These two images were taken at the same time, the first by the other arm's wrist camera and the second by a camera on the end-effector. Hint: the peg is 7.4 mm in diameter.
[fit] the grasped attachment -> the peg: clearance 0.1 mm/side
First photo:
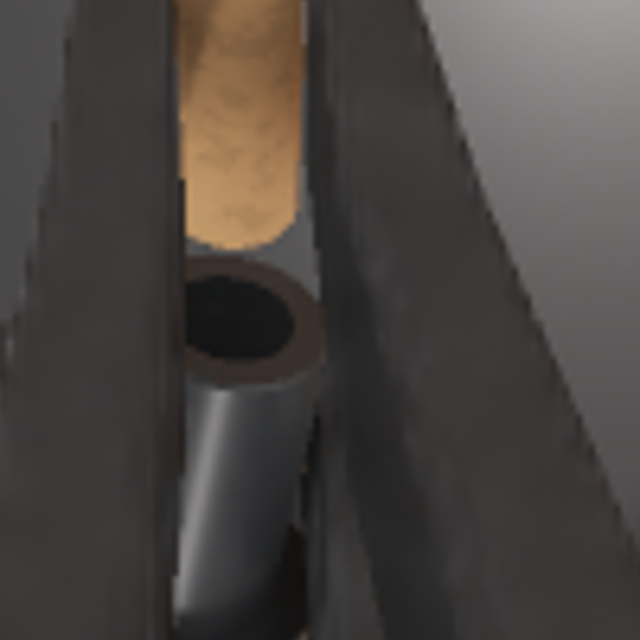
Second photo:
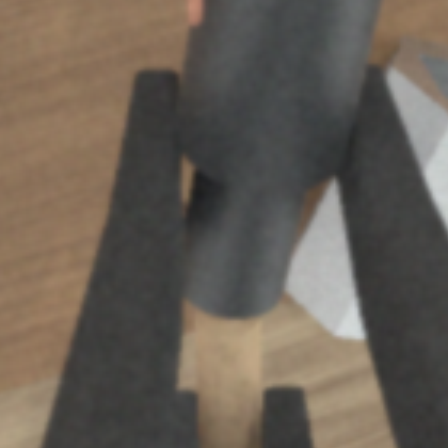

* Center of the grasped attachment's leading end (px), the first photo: (231, 318)
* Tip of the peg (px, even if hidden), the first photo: (233, 212)
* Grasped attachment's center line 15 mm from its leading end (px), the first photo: (192, 501)
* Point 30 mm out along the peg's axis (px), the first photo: (227, 522)
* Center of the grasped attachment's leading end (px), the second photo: (229, 281)
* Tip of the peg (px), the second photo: (227, 308)
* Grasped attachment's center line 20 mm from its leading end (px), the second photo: (258, 142)
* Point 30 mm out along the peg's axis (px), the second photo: (224, 76)
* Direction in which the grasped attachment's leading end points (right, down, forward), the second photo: [-0.16, 0.78, 0.60]
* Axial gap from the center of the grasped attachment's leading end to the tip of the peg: 6.0 mm
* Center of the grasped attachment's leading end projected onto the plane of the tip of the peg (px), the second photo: (230, 324)
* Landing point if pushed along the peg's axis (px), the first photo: (232, 251)
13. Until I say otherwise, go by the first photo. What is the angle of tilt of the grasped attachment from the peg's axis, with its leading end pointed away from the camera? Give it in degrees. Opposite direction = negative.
+9
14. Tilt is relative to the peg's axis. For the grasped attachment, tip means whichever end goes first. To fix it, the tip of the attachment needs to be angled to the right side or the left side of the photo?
It needs to be angled to the left side.
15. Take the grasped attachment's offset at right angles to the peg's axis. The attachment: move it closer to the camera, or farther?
Farther
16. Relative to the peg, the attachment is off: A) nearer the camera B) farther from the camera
A
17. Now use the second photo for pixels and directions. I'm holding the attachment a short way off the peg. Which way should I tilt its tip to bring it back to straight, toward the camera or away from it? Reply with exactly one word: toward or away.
toward
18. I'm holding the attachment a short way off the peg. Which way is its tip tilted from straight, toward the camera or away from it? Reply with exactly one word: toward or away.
away
